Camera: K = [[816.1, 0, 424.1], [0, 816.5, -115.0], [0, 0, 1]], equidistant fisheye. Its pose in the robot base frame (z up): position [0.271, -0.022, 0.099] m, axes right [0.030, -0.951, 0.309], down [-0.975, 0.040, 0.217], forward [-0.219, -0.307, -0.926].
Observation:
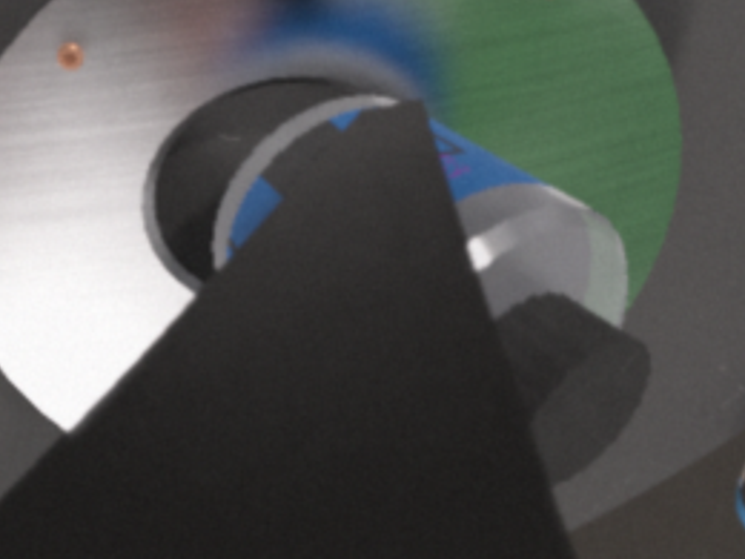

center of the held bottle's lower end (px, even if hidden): [334, 216]
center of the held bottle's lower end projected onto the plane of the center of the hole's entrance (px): [326, 195]
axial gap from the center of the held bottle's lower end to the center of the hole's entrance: 6.1 mm
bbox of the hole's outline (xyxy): [153, 88, 419, 307]
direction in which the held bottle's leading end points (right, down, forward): [-0.58, -0.13, 0.80]
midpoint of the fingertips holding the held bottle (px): [444, 262]
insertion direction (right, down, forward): [-0.31, -0.22, 0.93]

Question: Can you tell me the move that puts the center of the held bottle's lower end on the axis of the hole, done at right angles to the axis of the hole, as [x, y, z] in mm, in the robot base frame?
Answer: [-1.5, 6.2, 0.0]

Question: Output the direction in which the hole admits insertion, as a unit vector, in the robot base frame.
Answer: [0.00, 0.00, -1.00]

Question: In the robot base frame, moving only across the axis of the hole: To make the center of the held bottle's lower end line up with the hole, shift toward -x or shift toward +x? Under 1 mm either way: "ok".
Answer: -x
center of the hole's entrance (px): [290, 207]
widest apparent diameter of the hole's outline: 268 px
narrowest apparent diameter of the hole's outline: 216 px

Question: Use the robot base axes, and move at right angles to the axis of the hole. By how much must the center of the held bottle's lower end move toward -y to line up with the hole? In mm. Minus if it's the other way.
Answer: -6.2
